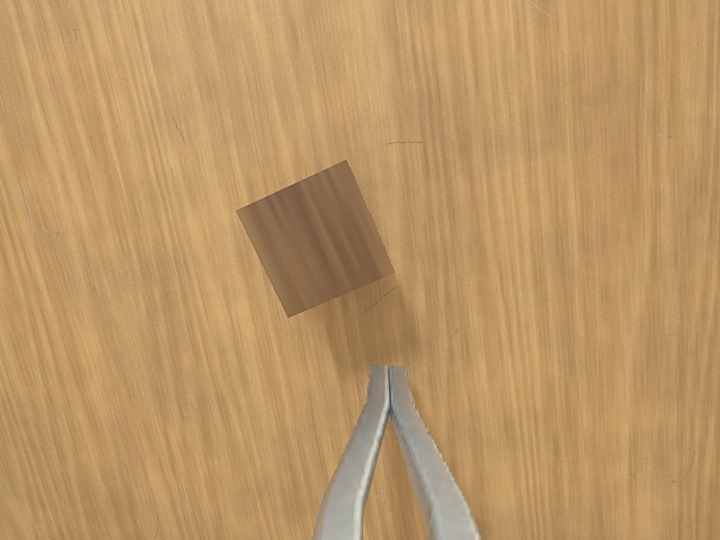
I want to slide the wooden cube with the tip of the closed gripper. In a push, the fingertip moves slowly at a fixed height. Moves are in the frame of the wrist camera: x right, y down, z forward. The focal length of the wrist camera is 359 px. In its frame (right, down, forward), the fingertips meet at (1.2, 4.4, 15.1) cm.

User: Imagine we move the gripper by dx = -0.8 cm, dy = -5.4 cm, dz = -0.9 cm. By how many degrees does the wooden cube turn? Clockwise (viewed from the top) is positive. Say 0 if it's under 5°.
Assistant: -24

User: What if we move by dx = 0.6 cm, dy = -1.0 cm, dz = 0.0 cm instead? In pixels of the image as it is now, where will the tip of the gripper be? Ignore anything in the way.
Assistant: (402, 348)

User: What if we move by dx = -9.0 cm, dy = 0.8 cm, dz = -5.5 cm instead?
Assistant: (67, 465)

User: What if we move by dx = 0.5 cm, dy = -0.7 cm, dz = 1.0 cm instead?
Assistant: (397, 351)

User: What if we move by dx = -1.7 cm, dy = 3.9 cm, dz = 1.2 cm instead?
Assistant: (347, 451)
